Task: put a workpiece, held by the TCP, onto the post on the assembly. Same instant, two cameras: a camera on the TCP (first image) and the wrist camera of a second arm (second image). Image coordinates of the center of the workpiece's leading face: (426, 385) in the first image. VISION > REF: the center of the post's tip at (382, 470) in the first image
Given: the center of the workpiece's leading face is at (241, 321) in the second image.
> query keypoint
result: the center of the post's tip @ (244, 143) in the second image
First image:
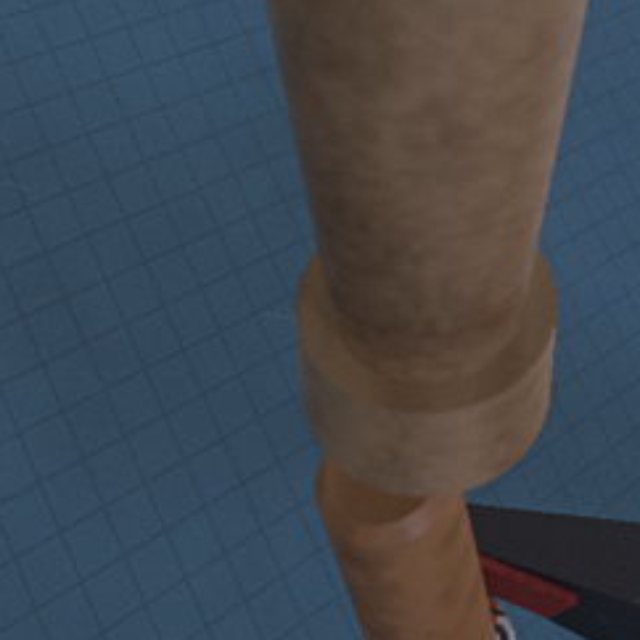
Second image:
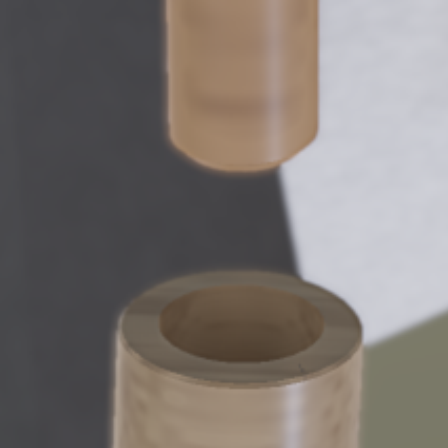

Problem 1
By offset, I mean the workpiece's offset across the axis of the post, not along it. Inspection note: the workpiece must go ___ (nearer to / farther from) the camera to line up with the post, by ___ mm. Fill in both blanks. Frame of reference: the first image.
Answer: Farther from, 1.8 mm
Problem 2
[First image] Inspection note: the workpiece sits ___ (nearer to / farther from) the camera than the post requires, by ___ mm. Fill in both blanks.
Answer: Nearer to, 1.8 mm
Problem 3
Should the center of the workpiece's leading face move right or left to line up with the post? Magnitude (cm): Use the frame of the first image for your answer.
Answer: left, 0.57 cm
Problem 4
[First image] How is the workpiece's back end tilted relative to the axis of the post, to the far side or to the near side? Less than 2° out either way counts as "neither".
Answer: neither
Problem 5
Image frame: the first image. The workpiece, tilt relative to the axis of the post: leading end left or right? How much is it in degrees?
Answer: left, 8.0°
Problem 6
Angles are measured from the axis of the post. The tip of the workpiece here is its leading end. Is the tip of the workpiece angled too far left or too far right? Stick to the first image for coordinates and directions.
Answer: Too far left
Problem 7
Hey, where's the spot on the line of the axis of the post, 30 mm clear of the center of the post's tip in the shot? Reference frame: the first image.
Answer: (326, 280)
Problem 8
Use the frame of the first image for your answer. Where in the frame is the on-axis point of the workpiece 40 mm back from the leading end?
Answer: (426, 59)
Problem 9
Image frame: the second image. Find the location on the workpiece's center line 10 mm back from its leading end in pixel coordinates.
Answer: (237, 430)
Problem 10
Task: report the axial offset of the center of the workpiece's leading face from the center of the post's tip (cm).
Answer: 1.40 cm
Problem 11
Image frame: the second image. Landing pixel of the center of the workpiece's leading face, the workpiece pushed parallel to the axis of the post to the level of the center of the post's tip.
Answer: (240, 175)
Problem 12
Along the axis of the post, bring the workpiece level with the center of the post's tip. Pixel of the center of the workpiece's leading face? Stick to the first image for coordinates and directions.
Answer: (446, 468)
